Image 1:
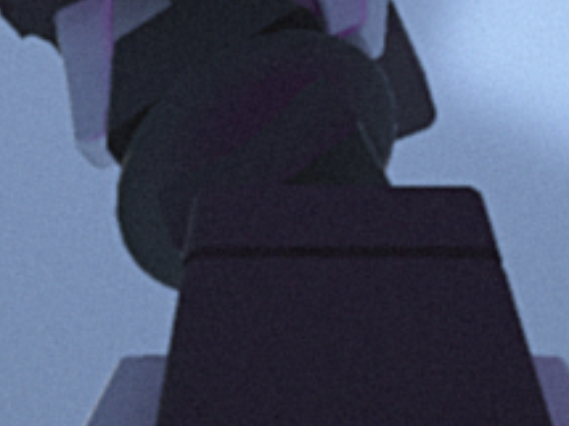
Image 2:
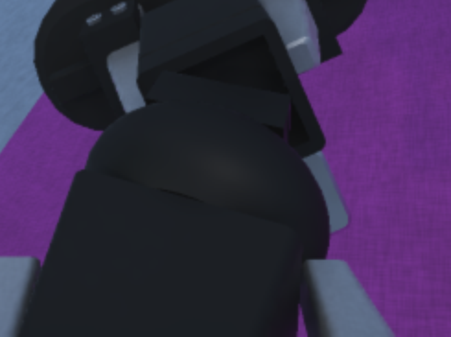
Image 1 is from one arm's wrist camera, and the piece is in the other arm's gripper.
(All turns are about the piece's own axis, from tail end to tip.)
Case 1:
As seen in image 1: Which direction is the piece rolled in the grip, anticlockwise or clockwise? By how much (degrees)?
3° clockwise
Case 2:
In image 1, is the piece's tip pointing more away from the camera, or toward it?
toward
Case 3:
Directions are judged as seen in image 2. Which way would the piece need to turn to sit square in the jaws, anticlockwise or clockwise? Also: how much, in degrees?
3° clockwise
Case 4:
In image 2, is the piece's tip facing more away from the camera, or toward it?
away
